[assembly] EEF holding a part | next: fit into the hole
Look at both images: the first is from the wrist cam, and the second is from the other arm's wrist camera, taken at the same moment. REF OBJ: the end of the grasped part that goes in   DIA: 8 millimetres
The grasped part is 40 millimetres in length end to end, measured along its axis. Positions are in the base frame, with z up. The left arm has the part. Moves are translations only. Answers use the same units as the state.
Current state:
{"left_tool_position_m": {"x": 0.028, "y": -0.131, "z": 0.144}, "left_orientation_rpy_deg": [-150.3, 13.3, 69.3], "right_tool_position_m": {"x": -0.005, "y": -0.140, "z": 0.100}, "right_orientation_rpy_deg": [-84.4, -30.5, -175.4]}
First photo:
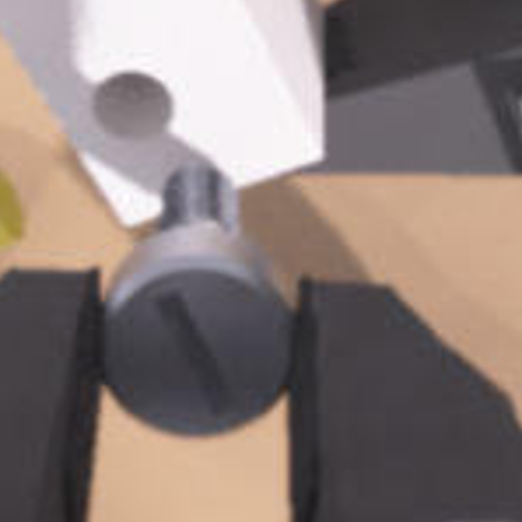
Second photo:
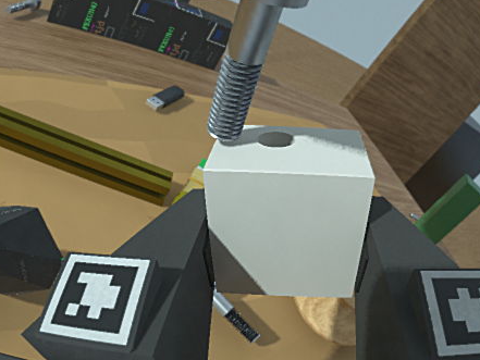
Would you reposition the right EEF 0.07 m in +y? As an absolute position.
{"x": -0.005, "y": -0.070, "z": 0.100}
